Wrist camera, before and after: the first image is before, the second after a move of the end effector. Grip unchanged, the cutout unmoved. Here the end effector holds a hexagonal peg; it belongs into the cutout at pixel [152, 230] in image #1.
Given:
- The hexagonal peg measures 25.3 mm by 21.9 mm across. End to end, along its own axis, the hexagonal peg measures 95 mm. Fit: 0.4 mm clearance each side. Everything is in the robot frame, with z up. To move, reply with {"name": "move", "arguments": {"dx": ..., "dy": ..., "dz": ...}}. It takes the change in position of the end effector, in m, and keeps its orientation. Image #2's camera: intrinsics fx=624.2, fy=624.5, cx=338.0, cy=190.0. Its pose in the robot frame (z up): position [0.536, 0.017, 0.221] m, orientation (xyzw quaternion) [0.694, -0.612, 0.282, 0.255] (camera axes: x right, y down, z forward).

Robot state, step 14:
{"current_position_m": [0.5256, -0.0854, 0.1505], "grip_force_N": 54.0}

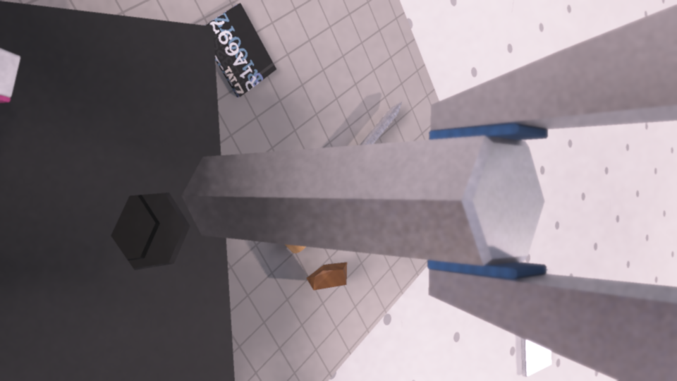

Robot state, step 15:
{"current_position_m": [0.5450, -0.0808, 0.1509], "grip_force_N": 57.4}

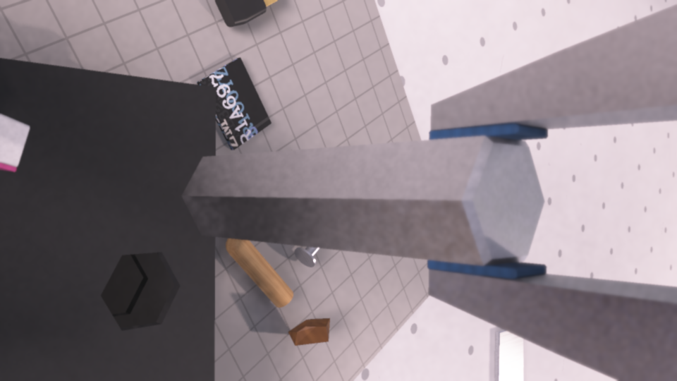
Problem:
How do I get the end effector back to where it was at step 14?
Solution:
{"name": "move", "arguments": {"dx": -0.0194, "dy": -0.0046, "dz": -0.0004}}
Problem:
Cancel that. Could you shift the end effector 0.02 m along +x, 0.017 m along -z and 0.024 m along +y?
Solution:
{"name": "move", "arguments": {"dx": 0.0200, "dy": 0.0240, "dz": -0.0170}}
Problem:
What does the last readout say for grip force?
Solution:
57.4 N
